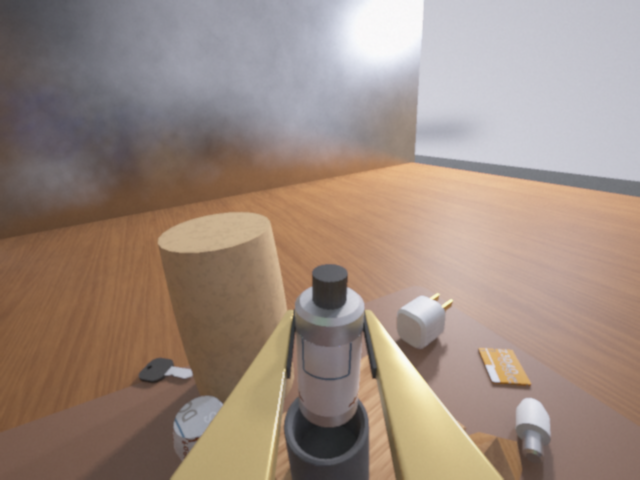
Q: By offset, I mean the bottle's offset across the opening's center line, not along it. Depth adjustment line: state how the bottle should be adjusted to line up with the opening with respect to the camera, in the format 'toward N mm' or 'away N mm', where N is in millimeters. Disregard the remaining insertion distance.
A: away 1.8 mm

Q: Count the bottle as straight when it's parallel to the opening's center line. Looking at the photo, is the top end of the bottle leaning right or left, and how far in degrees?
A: Right, 4°

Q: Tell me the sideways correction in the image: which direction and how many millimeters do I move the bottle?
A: Left, 1.6 mm

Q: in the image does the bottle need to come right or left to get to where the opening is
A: left
